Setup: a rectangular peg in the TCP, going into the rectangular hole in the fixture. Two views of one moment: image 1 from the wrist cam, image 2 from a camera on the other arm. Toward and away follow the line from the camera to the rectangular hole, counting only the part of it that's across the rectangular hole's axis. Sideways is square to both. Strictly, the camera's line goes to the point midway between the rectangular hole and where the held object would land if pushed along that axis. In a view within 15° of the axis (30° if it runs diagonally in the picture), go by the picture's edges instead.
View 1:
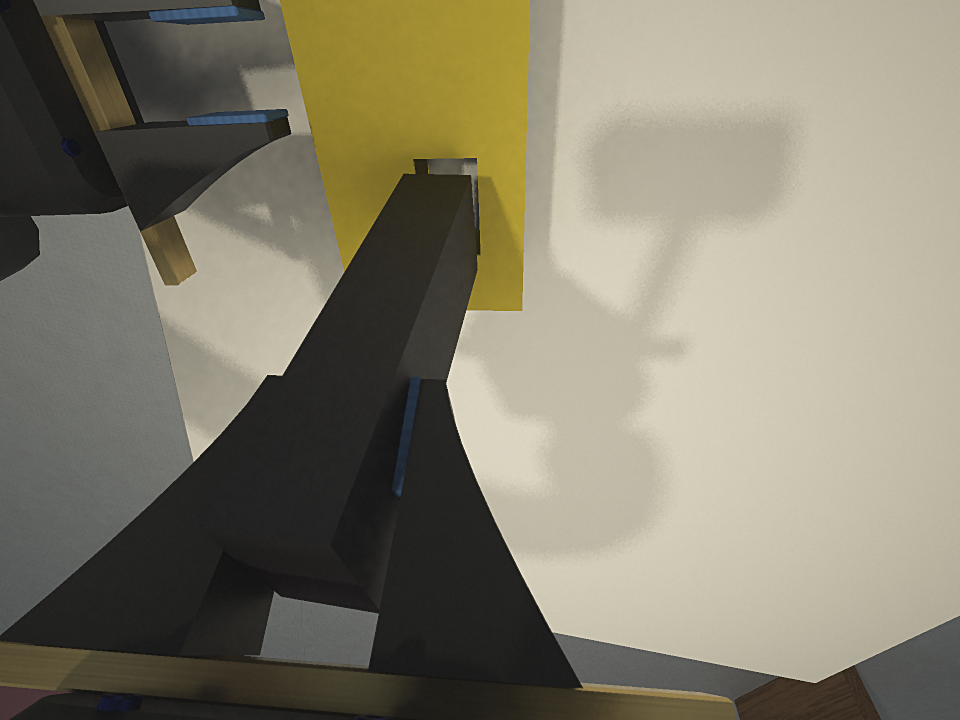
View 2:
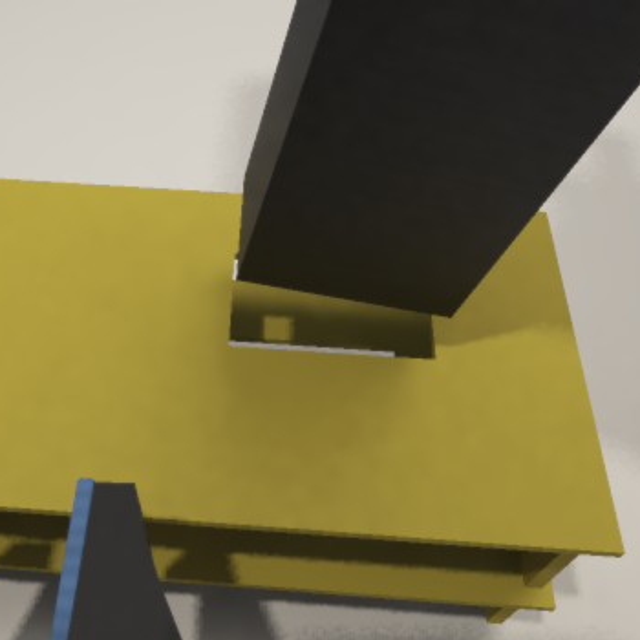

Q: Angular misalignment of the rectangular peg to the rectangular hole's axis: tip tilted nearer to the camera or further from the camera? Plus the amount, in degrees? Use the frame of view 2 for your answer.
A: 3° further
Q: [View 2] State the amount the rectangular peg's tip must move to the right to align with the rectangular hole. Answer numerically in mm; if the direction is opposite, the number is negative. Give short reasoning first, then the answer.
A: Tip at (345, 245), rectangular hole at (331, 304)
Gap along the axis ≈ 14.0 mm
Pushed straight in, it lands at (331, 304)
Its miss has a component of 0.1 px to the right
Scale that way ≈ 5.64 px/mm
Offset = 0.1 / 5.64 = 0.0 mm
Answer: 0.0
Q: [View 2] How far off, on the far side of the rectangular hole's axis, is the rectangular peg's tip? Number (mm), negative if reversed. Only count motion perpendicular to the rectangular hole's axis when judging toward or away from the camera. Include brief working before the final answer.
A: View 2: tip at (345, 245), rectangular hole at (331, 304)
View 1: tip at (443, 224), rectangular hole at (448, 210)
Let g be the gap along the axis, d the offset away from view 2's camera, and s the offset to the right in view 2
s ≈ 0.0 mm
In view 2 it looks 9.5 mm out along the axis: 0.68 g + 0.73 d = 9.5
In view 1 it looks 0.0 mm across the axis (right is positive): 0.97 d + 0.24 s = 0.0
Solving: g = 14.0 mm, d = 0.0 mm
Answer: 0.0
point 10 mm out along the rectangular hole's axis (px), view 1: (444, 220)
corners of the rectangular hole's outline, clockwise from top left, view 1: (412, 159), (477, 158), (480, 255), (424, 255)
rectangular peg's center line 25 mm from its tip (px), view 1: (425, 268)
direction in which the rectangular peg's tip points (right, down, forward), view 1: [0.16, -0.73, 0.67]
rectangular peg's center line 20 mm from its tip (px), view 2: (394, 151)
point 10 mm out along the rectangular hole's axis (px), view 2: (340, 263)
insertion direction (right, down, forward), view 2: [-0.01, 0.51, 0.86]
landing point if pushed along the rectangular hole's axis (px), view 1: (448, 210)
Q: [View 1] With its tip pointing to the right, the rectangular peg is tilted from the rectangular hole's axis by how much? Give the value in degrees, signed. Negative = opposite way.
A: 1
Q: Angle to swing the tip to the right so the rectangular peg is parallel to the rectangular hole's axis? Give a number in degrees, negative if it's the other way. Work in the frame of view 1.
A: -1
